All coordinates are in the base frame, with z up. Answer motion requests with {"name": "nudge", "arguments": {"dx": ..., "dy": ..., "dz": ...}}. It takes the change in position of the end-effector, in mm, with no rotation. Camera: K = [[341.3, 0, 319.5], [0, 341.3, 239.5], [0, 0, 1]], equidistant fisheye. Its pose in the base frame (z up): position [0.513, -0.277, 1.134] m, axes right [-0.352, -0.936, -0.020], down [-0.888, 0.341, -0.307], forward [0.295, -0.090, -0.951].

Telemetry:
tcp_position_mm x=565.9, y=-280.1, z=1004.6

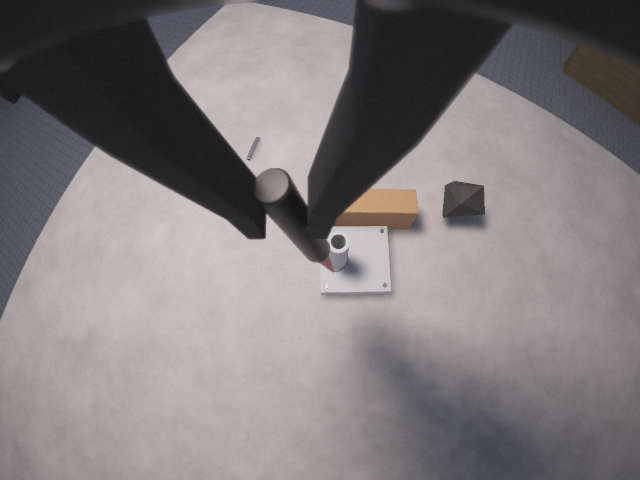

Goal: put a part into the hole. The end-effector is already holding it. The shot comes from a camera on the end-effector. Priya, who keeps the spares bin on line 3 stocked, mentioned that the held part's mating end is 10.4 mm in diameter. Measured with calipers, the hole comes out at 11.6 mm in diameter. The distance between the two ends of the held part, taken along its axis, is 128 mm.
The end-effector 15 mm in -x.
{"name": "nudge", "arguments": {"dx": -15.0, "dy": 0.0, "dz": 0.0}}
